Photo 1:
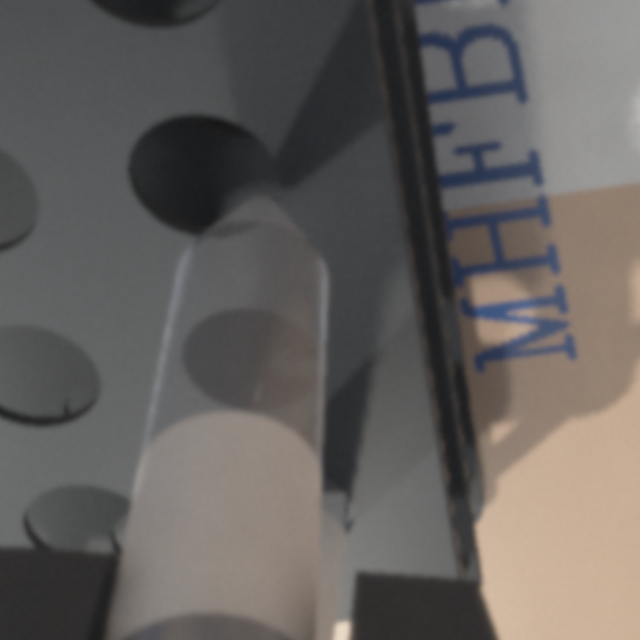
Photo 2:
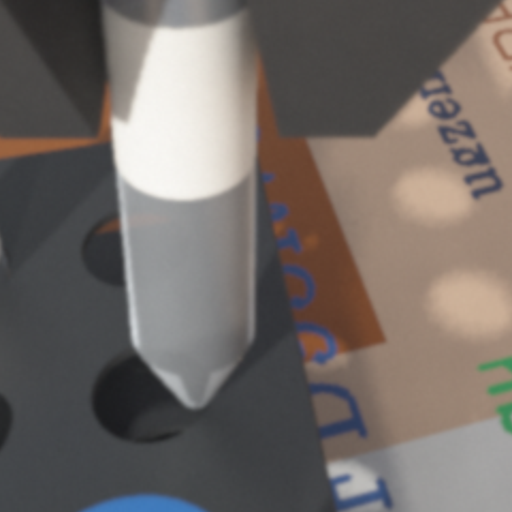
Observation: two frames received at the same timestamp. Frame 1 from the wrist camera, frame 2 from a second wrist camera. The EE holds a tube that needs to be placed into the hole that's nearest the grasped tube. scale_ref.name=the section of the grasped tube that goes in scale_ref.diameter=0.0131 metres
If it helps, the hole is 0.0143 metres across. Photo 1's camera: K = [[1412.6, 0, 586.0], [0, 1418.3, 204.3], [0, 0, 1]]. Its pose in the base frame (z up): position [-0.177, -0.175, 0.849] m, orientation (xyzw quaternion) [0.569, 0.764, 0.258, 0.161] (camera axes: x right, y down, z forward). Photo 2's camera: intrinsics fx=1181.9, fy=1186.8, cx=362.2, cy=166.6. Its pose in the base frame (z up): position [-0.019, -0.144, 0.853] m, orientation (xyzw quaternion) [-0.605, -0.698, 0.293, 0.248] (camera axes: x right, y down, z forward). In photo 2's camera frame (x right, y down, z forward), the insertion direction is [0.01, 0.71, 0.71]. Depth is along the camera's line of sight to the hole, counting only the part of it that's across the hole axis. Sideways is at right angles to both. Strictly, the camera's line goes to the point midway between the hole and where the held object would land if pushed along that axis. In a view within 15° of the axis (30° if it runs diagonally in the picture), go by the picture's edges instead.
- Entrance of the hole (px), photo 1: [204, 178]
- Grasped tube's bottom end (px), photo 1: [261, 211]
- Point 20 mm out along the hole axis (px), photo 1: [163, 312]
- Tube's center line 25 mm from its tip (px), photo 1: [242, 376]
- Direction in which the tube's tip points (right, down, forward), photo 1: [-0.13, -0.53, 0.84]
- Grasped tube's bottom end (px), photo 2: [196, 396]
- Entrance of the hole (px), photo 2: [152, 390]
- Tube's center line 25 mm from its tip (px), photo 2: [189, 242]
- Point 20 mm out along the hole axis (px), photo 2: [126, 281]
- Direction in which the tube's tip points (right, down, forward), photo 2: [-0.07, 0.75, 0.66]
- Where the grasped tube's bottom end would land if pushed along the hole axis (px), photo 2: [197, 404]
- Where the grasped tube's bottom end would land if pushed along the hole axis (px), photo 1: [263, 201]
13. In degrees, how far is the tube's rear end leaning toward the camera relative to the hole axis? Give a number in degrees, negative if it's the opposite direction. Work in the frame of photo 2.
-2
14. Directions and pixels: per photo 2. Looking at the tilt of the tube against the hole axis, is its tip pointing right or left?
Left
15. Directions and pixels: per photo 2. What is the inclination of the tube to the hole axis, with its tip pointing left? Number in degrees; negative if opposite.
5
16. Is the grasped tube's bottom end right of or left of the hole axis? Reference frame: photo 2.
Right
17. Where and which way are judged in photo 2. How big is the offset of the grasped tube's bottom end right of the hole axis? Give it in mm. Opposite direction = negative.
5
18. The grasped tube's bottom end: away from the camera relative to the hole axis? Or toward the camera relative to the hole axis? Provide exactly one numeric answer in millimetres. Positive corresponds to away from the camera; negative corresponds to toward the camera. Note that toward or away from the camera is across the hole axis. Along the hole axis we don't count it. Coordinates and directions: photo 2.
-3
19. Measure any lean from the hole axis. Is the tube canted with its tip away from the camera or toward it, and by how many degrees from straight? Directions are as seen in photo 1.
Tip away from the camera, 4°
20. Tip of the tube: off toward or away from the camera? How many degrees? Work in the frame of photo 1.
Away, 4°
